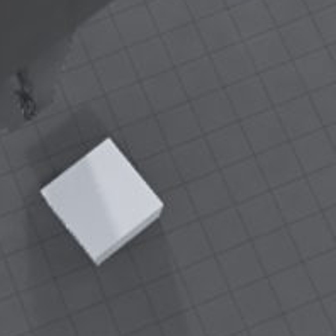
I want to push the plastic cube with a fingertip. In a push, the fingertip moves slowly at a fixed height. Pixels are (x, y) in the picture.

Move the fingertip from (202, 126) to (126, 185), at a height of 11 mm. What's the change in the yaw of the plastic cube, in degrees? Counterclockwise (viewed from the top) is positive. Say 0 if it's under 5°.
0
